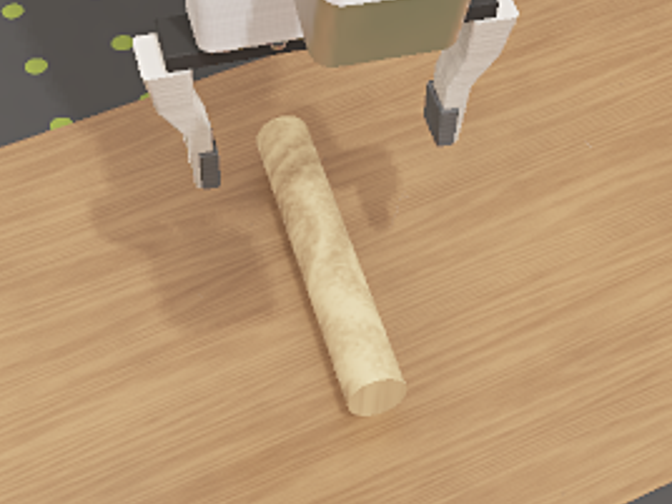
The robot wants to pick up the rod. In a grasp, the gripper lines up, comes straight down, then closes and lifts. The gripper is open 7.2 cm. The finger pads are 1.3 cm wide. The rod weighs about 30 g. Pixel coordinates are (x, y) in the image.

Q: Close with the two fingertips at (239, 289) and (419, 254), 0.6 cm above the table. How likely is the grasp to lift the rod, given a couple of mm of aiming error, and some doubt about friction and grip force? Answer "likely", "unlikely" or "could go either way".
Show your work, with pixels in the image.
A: Way in: clear.
The fingers overlap it by 1.6 cm from their tips.
Width at the pads: 2.1 cm
Once gripped, the pads press on it head-on.
Weight: about 30 g
Center of mass: (326, 257), 0.3 cm horizontally from the middle of where it's gripped
The pads can hold that.
Answer: likely
